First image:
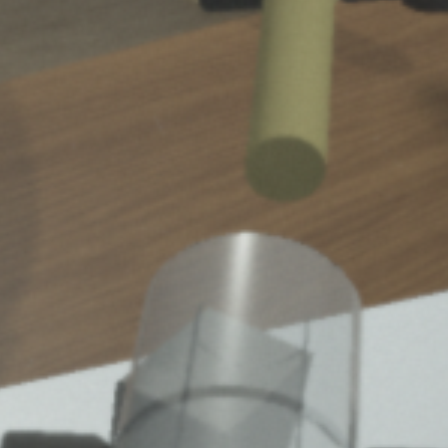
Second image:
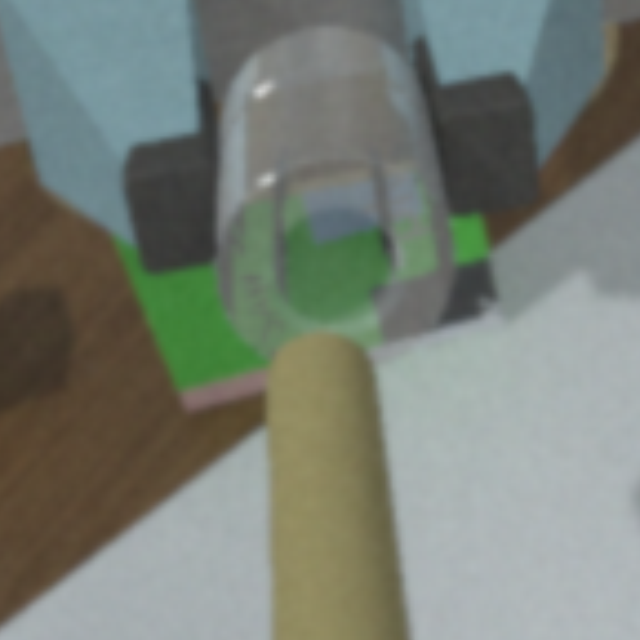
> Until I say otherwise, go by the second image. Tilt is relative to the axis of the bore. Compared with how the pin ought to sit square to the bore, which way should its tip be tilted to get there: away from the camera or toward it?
Toward it

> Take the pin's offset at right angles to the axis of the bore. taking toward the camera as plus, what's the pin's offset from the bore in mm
+1.9 mm

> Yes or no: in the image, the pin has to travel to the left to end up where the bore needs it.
No

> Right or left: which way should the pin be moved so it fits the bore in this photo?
right
